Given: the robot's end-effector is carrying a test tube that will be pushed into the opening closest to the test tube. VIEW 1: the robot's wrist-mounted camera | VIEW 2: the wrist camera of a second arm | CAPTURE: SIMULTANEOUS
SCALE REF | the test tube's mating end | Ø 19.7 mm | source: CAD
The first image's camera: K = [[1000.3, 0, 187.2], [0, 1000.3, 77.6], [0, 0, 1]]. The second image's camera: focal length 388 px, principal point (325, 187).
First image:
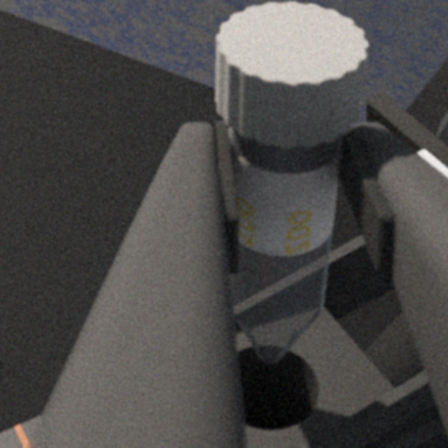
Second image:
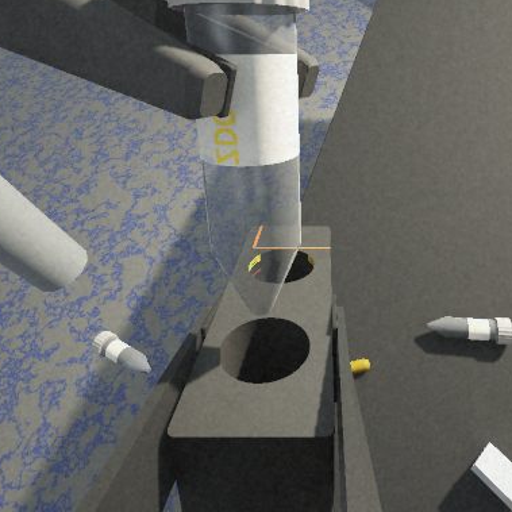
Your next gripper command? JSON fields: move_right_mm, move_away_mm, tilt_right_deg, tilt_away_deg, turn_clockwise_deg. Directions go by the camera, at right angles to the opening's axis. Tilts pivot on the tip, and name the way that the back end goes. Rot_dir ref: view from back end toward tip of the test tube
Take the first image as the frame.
{"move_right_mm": -0.1, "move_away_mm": 0.5, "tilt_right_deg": 0, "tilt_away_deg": 0, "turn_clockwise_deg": 0}

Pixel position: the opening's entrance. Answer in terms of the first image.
(267, 385)

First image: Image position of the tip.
(270, 353)

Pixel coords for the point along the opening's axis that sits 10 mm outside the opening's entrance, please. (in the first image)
(269, 355)

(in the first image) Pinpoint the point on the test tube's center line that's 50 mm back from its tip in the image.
(283, 169)

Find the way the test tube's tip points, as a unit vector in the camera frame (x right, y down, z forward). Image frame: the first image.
[0.00, 0.82, 0.57]

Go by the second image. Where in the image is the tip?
(261, 309)

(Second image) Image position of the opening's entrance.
(265, 347)

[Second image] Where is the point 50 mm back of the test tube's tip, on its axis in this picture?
(246, 93)

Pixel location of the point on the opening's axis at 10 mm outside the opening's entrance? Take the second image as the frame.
(262, 313)

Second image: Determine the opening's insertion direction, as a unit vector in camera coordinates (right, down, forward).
[0.00, 0.94, 0.34]

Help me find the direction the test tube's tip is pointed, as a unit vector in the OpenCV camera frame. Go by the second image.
[0.00, 0.94, 0.34]

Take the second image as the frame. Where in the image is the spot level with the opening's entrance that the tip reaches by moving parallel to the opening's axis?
(263, 346)

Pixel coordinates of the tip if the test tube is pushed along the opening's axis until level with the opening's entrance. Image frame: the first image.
(267, 387)

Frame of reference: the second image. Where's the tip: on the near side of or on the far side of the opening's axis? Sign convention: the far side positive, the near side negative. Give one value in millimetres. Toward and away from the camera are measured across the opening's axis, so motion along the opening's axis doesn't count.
+0.3
